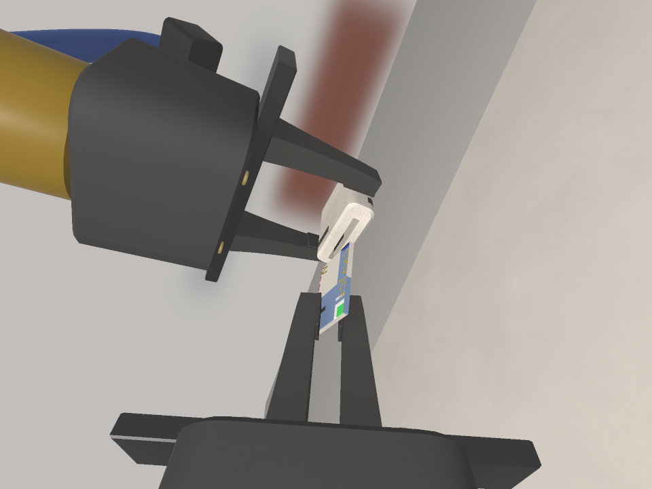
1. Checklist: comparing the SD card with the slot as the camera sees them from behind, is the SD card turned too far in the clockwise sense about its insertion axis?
Yes
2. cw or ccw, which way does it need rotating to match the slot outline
ccw
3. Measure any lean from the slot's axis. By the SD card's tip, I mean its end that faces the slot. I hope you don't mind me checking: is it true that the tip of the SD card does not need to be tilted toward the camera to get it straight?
Yes
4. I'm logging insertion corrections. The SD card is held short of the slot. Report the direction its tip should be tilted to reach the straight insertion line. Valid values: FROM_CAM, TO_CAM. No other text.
FROM_CAM
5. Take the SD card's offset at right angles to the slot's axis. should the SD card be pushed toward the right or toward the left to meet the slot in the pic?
toward the right
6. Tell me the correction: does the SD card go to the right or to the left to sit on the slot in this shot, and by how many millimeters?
To the right, 2.4 millimeters
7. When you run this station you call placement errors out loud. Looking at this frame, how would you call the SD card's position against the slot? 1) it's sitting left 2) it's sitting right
1
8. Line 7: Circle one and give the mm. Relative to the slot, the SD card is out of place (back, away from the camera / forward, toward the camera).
Back, away from the camera, 4.6 mm
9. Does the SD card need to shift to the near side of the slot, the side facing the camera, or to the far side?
near
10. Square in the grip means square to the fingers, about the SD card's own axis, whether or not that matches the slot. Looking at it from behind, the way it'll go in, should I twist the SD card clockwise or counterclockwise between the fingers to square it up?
counterclockwise
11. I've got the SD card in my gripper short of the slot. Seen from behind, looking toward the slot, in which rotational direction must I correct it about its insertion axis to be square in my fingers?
Counter-clockwise
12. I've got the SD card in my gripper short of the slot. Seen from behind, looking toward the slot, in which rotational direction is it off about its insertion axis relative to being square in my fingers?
Clockwise
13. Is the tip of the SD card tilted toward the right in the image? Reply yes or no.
yes
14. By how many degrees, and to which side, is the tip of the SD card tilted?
4° to the right
